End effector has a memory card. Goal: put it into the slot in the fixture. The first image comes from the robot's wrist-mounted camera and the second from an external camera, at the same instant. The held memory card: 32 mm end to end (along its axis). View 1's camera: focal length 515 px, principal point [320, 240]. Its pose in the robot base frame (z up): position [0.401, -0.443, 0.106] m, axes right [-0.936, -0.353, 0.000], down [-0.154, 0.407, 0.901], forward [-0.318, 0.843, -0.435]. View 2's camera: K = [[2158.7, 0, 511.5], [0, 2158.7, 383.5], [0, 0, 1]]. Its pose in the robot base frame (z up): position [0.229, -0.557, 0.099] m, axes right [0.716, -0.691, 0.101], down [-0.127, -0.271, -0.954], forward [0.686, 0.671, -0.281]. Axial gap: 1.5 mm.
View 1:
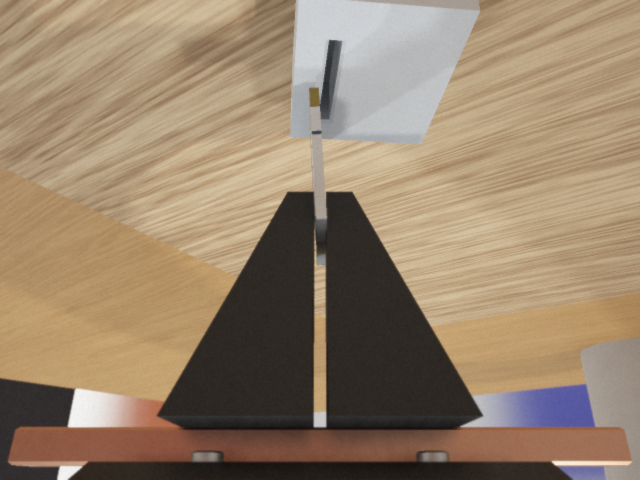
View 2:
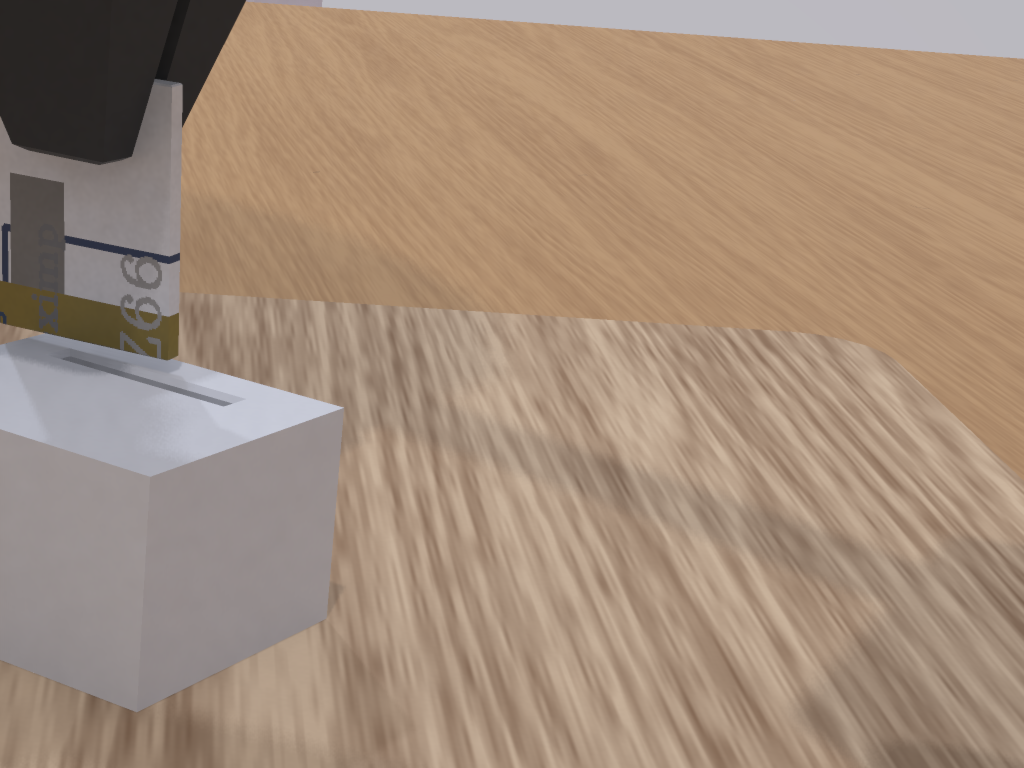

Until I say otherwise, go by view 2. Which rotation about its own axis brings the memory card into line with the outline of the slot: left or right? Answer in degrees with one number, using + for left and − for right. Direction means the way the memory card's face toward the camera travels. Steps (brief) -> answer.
Across its leading end, its midline runs from [4, 321] to [173, 359]
Matched to the slot, that would run from [10, 319] to [167, 361]
So it's rolled about 5° right
So: 5
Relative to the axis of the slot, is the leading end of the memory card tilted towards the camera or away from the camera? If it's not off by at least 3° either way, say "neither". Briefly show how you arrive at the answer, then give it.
If it were straight, the memory card would be seen about 74° from end-on
It's seen about 72° from end-on
Its tail end leans 74 - 72 = 2° towards the camera, so its leading end points away from the camera
So: neither
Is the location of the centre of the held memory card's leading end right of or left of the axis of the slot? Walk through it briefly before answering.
Leading end at [87, 340], slot at [144, 376]
Gap along the axis ≈ 1.5 mm
Pushed straight in, it lands at [86, 351]
Its miss has a component of 58.6 px left
Scale that way ≈ 8.77 px/mm
Offset = 58.6 / 8.77 = 6.7 mm
So: left
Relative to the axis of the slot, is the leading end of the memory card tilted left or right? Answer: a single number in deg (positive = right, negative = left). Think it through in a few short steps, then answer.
Leading end at [87, 340]
20 mm back along its center line: [87, 173]
If it were straight, that would be at [95, 172]
The difference has a component of 7.5 px left
At about 8.89 px/mm, that's 7.5 / 8.89 = 0.8 mm
Its tail end leans asin(0.8 / 20) = 2° that way, so its leading end points right
So: 2
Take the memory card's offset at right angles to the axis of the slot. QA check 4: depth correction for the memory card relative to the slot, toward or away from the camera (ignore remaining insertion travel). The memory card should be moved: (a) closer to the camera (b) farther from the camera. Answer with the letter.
a
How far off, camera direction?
8.7 mm too far from the camera.
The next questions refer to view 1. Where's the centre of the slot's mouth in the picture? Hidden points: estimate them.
[329, 86]
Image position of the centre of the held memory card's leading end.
[314, 121]
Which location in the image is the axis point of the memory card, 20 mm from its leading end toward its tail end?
[318, 194]
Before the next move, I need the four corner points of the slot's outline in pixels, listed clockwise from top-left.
[329, 42], [342, 43], [329, 122], [318, 121]
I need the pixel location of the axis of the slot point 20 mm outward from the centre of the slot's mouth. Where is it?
[330, 161]
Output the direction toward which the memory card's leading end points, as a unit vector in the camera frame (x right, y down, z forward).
[-0.05, -0.91, 0.42]
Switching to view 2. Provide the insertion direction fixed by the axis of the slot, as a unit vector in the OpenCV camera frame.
[-0.10, 0.95, 0.28]
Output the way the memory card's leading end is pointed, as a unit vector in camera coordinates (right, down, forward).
[-0.06, 0.95, 0.32]
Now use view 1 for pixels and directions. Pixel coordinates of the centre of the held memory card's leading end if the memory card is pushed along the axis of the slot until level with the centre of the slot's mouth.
[314, 116]
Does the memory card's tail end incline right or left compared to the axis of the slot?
right
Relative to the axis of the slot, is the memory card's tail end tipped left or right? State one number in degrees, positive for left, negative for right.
-3
